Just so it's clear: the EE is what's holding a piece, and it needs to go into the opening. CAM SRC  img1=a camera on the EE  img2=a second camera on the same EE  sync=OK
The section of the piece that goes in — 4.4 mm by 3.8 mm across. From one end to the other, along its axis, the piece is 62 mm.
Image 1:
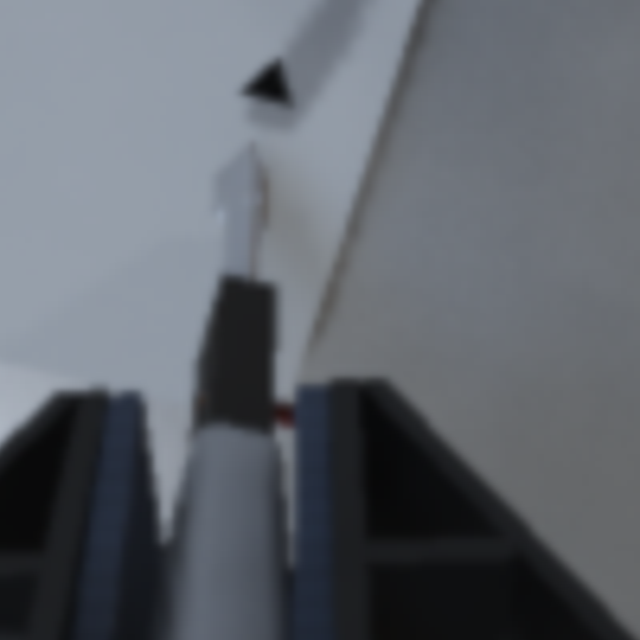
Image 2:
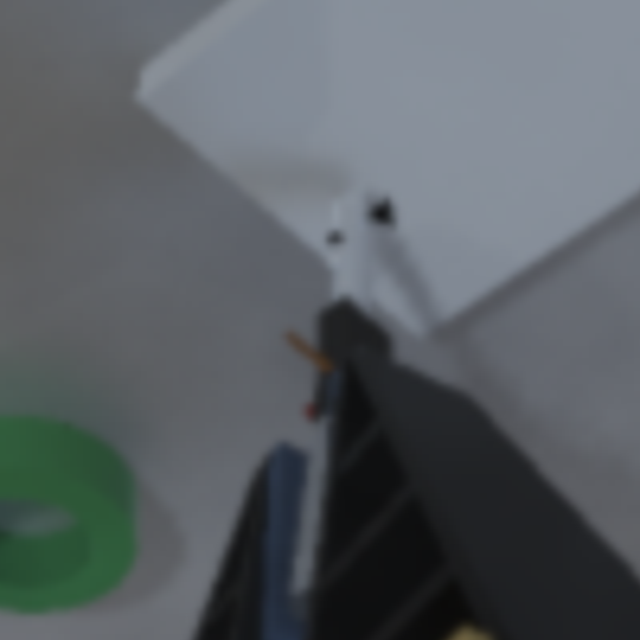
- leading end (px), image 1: [246, 162]
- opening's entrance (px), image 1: [270, 85]
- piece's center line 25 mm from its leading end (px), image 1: [235, 338]
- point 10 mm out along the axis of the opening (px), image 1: [268, 131]
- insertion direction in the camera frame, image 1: [0.00, -0.57, 0.82]
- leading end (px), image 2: [352, 197]
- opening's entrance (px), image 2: [381, 213]
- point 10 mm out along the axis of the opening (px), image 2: [390, 268]
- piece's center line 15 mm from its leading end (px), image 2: [354, 276]
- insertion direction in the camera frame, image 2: [-0.05, -0.60, 0.80]
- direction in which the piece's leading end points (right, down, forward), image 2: [0.02, -0.56, 0.83]
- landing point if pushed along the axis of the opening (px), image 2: [351, 183]
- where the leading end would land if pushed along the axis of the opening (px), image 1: [247, 150]
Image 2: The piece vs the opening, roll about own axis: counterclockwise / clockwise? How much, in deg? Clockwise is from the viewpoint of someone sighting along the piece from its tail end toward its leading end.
Hard to tell from this view: probably between 14° clockwise and 15° counterclockwise. I'd look again from closer, or from another side.
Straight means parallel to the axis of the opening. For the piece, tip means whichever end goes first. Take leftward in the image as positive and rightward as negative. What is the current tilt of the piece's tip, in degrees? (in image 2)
-4°
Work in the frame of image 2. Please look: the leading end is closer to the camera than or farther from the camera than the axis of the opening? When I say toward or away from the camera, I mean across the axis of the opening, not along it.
closer
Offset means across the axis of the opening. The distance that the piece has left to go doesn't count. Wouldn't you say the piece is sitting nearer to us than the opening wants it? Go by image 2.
Yes
